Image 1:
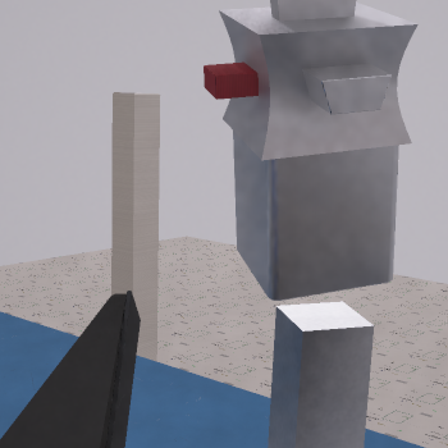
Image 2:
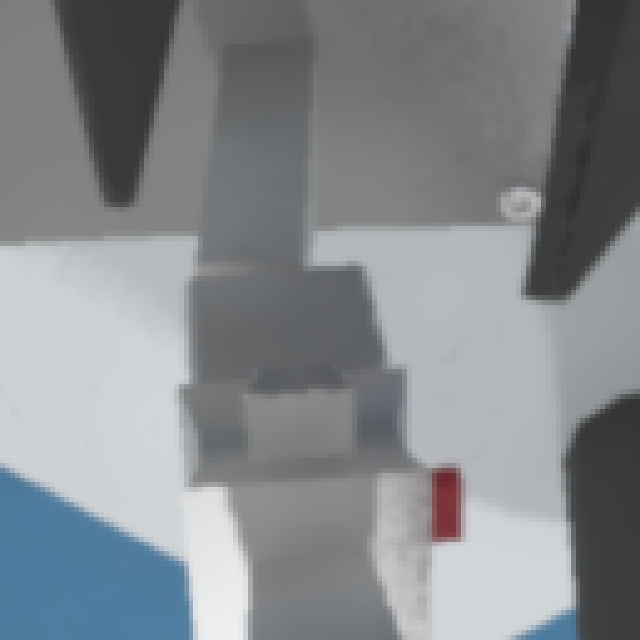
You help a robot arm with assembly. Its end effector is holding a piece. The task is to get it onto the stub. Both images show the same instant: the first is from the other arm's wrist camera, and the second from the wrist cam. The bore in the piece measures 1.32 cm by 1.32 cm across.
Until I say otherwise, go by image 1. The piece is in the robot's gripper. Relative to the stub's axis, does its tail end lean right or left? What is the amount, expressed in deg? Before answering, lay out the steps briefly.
Leading end at (312, 264)
30 mm back along its center line: (312, 77)
If it were straight, that would be at (325, 72)
The difference has a component of 11.2 px left
At about 6.78 px/mm, that's 11.2 / 6.78 = 1.7 mm
Its tail end leans asin(1.7 / 30) = 3° that way, so its leading end points right
Final answer: Left, 3°

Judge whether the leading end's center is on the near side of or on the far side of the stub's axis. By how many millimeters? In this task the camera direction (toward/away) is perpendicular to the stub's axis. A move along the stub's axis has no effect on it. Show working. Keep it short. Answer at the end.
Image 1: leading end at (312, 264), stub at (324, 315)
Image 2: leading end at (278, 345), stub at (253, 303)
Let g be the gap along the axis, d the offset away from image 1's camera, and s the offset to the right in image 1
s ≈ -2.5 mm
In image 1 it looks 7.8 mm out along the axis: 0.95 g + 0.33 d = 7.8
In image 2 it looks 4.5 mm out along the axis: 0.64 g + 0.74 d - 0.21 s = 4.5
Solving: g = 9.1 mm, d = -2.5 mm
Final answer: Near side, 2.5 mm

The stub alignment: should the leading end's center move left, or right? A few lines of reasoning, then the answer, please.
Leading end at (312, 264), stub at (324, 315)
Gap along the axis ≈ 9.2 mm
Pushed straight on, it lands at (308, 319)
Its miss has a component of 15.4 px left
Scale that way ≈ 6.19 px/mm
Offset = 15.4 / 6.19 = 2.5 mm
Final answer: Right

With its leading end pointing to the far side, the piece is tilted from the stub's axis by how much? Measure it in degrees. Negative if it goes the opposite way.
+11
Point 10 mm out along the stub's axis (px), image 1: (328, 256)
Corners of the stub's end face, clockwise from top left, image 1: (276, 305), (342, 301), (374, 325), (302, 331)
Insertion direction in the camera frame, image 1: [-0.06, 0.98, 0.20]
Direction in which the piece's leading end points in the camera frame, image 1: [0.00, 0.93, 0.37]
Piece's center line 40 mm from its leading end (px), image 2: (312, 579)
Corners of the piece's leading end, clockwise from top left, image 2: (181, 276), (367, 261), (369, 411), (195, 425)
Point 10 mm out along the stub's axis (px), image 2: (249, 360)
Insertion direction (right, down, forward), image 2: [0.00, -0.81, 0.59]
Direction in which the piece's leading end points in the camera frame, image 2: [-0.12, -0.70, 0.70]
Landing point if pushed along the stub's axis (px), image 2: (281, 293)
